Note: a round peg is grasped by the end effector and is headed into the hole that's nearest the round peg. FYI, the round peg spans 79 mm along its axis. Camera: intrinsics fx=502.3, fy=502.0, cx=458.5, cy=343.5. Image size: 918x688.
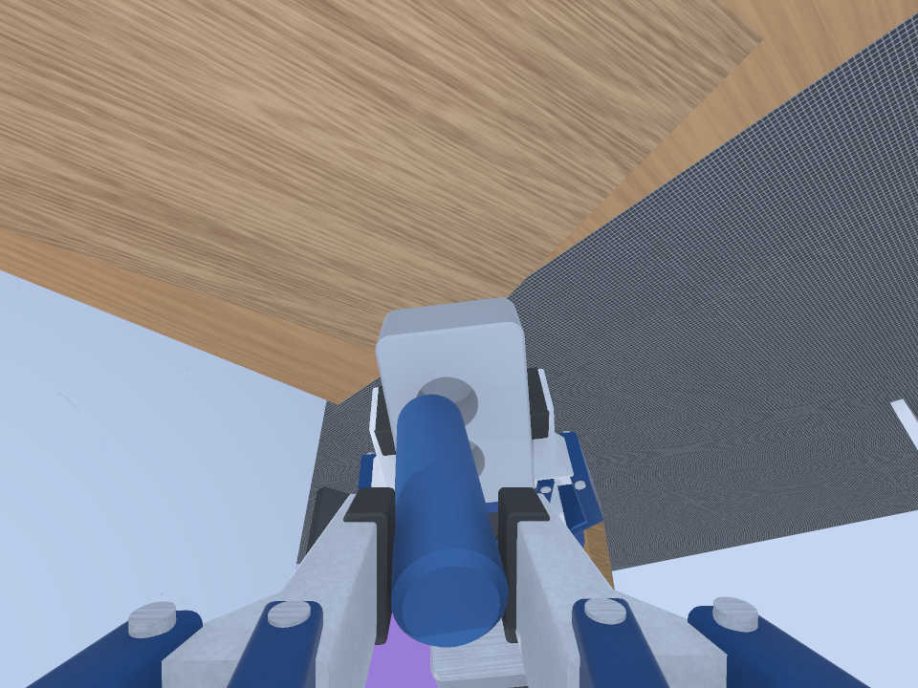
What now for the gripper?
Swing the round peg's tail end 4° left and 9° away from the camera, pivoting on its tip. Shift the round peg 5.5 mm right. Then slide it straight in.
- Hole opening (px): [446, 404]
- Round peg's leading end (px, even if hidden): [430, 422]
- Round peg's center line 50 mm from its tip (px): [440, 512]
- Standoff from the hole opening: 11.3 mm
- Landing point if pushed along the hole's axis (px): [431, 404]
